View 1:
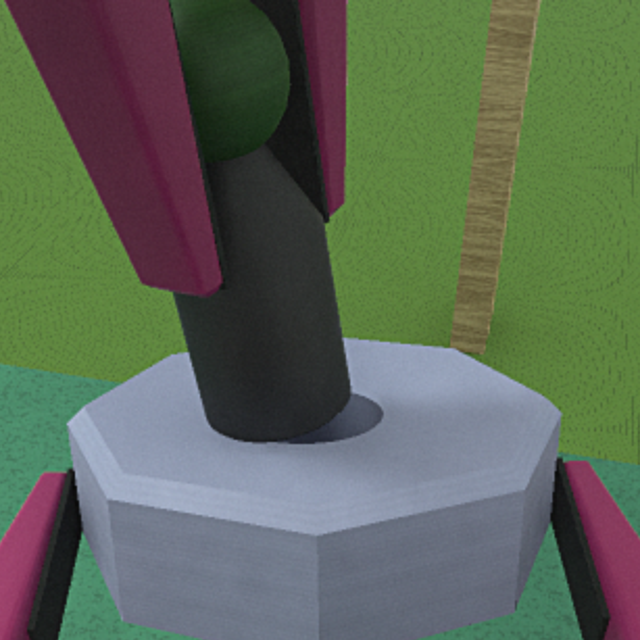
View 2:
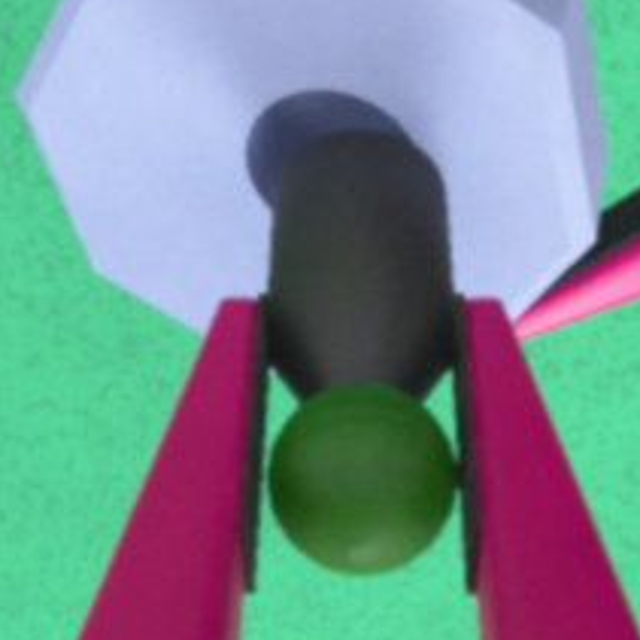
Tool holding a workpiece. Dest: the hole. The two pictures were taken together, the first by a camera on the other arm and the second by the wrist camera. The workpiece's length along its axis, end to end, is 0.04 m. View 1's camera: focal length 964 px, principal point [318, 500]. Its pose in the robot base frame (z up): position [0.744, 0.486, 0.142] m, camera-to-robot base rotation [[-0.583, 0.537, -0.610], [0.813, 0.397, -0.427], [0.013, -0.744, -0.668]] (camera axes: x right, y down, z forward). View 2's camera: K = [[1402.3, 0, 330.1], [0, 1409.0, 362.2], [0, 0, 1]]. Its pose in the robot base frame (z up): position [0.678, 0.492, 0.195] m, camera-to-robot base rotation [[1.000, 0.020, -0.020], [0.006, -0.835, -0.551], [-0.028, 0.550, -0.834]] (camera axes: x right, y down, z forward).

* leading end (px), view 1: [279, 404]
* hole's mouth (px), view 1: [306, 414]
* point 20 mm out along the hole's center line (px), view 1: [301, 228]
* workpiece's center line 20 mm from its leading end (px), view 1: [240, 225]
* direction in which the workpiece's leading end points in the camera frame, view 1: [0.16, 0.80, 0.58]
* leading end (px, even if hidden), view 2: [359, 197]
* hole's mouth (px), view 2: [333, 169]
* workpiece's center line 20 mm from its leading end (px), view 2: [361, 352]
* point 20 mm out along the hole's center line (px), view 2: [277, 311]
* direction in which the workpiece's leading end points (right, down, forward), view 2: [0.01, -0.71, 0.71]
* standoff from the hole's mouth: 1.7 mm
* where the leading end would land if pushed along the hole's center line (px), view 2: [363, 186]
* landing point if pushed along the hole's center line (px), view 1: [279, 419]
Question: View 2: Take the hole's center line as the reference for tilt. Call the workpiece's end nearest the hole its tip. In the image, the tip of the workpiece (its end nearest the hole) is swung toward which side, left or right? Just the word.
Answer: left
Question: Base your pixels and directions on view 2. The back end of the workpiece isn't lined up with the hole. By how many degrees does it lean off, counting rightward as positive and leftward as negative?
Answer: +12°
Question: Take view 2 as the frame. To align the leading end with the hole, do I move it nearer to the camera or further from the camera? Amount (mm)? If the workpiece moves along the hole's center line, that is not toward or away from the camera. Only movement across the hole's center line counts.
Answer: 0.6 mm nearer
